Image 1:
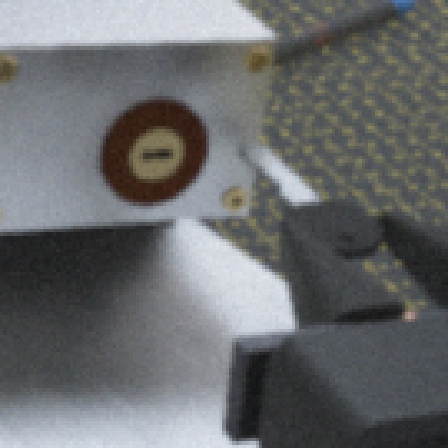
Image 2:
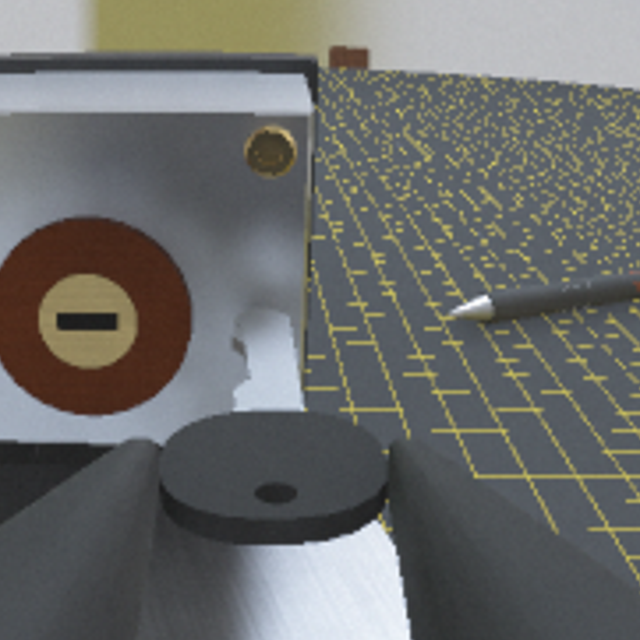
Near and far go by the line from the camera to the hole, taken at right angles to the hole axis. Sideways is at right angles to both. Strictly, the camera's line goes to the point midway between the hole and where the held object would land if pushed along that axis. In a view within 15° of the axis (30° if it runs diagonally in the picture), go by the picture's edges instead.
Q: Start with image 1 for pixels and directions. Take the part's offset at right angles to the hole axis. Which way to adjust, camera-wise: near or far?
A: Near.
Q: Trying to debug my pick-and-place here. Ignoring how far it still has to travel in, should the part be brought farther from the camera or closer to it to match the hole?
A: Closer
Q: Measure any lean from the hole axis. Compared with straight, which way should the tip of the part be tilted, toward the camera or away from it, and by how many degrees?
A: Away from the camera, 3°
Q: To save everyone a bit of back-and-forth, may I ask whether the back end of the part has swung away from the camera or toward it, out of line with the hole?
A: Away
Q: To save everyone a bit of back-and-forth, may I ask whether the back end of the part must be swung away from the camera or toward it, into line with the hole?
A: Toward
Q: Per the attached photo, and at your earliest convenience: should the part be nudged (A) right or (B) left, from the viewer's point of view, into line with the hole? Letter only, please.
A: B
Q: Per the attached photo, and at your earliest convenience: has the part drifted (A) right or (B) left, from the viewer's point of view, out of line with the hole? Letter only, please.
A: A
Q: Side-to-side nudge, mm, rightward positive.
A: -17.5 mm
